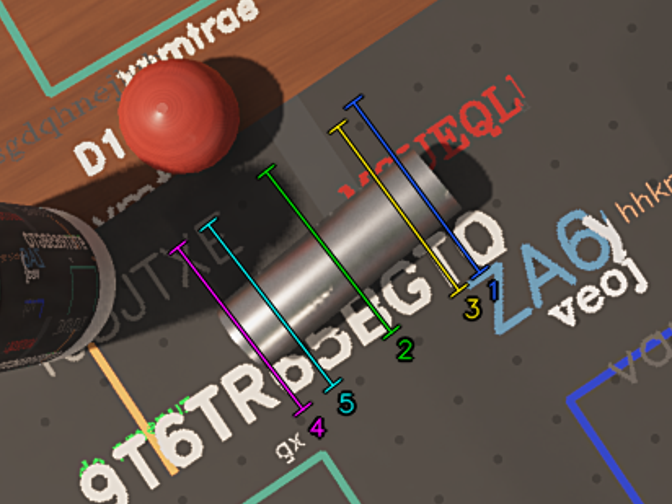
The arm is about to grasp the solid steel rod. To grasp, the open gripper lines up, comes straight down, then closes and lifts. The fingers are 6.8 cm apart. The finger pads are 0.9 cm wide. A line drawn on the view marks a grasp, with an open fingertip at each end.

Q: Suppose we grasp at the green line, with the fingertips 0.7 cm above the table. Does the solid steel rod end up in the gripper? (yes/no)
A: yes
